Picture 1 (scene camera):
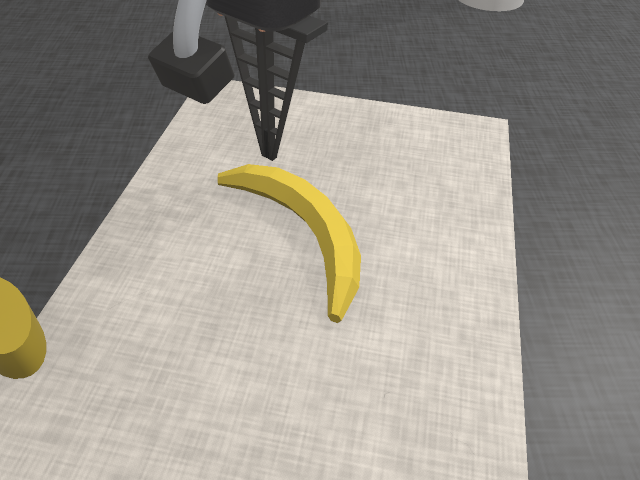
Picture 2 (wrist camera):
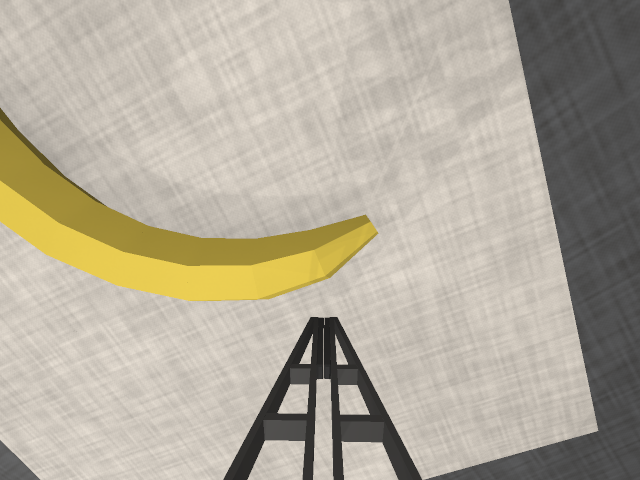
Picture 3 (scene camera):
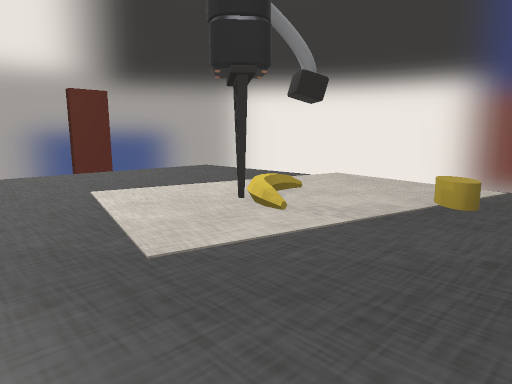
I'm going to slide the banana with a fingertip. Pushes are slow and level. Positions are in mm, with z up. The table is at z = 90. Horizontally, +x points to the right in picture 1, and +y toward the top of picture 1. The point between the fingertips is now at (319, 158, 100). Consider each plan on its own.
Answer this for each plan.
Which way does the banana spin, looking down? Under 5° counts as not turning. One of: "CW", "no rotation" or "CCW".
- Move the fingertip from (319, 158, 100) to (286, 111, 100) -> CCW
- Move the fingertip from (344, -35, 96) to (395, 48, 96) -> CCW
